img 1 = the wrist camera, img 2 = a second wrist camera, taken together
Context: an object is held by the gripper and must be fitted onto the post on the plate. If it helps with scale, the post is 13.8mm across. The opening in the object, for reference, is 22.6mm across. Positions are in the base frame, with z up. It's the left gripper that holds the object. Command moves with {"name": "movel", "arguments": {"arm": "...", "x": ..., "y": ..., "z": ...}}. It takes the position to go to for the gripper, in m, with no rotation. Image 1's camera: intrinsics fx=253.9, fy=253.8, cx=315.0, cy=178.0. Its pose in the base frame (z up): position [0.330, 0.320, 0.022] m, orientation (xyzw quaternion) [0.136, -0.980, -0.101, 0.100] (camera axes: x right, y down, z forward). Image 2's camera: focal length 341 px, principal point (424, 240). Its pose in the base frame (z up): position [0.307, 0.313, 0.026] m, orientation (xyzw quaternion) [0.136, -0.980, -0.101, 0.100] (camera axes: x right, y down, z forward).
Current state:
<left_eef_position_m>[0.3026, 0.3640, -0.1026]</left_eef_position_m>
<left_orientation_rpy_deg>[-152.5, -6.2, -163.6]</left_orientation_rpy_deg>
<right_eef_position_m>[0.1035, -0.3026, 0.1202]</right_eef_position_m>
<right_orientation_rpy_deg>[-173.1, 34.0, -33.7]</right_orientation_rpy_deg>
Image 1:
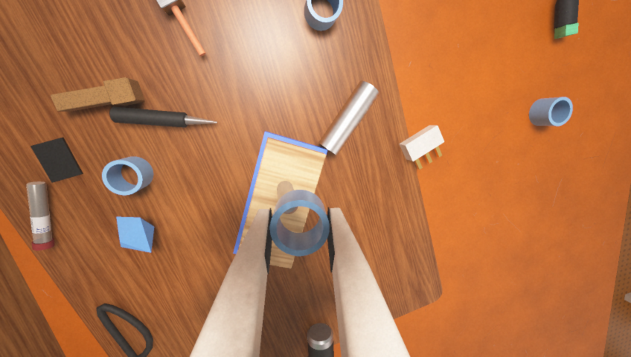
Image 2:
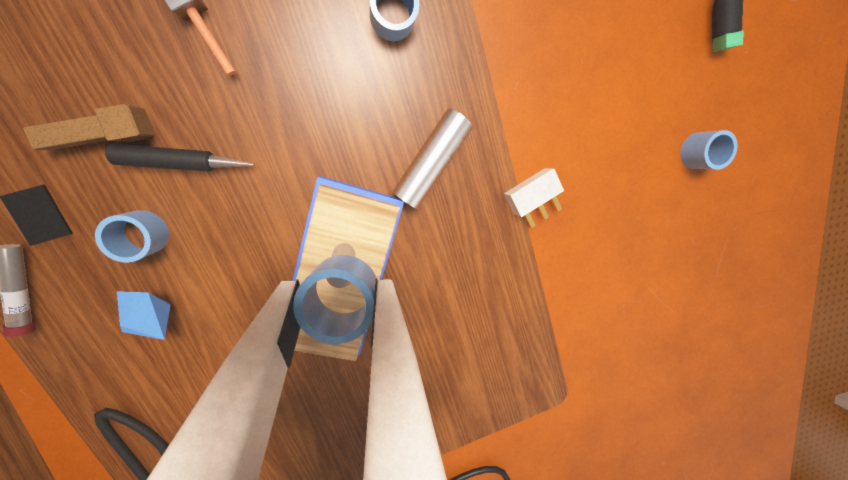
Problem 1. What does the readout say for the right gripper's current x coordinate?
0.1035 m
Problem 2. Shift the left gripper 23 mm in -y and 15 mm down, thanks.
{"name": "movel", "arguments": {"arm": "left", "x": 0.3026, "y": 0.3410, "z": -0.1176}}
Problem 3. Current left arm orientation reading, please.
[-152.5, -6.2, -163.6]
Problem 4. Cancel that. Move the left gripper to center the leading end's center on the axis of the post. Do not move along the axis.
{"name": "movel", "arguments": {"arm": "left", "x": 0.3051, "y": 0.3705, "z": -0.1026}}
